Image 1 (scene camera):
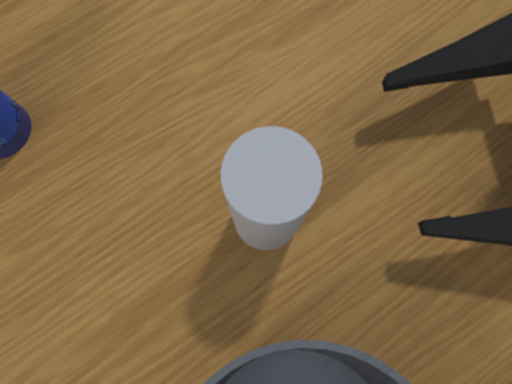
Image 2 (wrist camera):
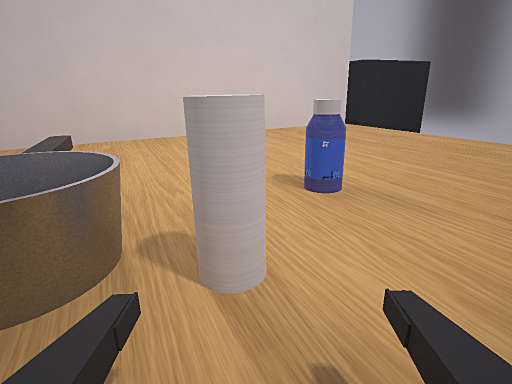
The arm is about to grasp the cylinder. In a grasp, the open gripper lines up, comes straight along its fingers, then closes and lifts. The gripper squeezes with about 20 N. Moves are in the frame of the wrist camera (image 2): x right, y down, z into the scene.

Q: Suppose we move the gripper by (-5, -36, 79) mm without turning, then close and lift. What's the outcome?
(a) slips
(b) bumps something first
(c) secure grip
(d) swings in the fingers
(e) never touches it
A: c

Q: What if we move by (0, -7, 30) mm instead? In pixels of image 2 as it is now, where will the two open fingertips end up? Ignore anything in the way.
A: (167, 260) and (353, 257)
